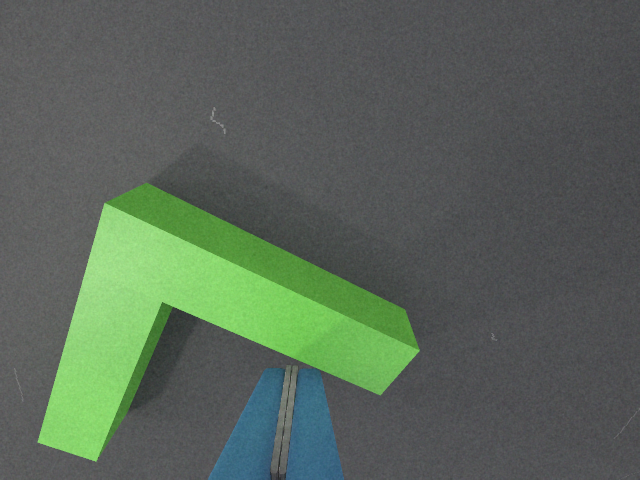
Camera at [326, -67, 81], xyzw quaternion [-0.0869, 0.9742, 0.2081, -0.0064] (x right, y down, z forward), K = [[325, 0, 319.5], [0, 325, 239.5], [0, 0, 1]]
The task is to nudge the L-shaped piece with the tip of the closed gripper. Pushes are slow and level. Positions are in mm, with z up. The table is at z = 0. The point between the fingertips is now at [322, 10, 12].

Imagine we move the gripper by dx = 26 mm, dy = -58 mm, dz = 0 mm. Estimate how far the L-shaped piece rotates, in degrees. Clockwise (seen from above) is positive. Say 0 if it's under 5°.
-48

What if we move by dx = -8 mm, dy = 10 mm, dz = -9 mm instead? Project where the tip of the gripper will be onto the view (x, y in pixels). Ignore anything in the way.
[315, 388]

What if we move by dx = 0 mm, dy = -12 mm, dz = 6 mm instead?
[297, 369]

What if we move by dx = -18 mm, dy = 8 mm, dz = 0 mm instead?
[347, 410]
